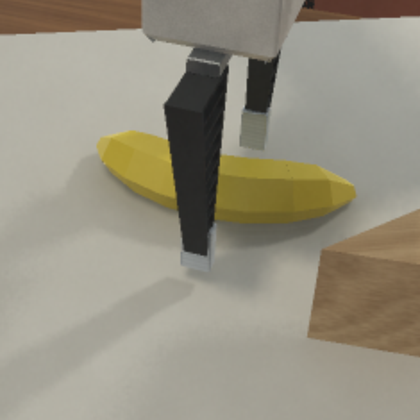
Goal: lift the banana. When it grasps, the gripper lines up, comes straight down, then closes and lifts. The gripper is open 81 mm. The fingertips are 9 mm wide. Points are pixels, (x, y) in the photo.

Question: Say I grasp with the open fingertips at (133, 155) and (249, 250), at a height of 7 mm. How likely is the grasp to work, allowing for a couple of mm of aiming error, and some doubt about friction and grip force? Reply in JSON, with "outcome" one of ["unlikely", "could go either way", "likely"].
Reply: {"outcome": "unlikely"}
